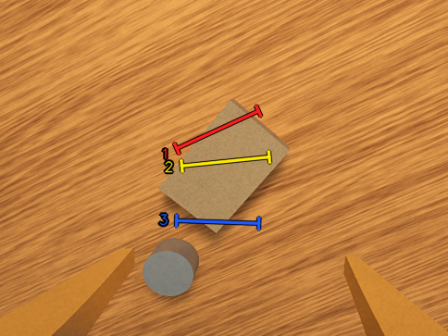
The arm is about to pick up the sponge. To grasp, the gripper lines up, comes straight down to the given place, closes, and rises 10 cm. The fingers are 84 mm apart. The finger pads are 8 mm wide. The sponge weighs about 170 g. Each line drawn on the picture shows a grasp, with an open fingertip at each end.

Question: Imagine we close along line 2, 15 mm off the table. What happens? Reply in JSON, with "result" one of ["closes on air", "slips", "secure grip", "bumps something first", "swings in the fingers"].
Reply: {"result": "bumps something first"}
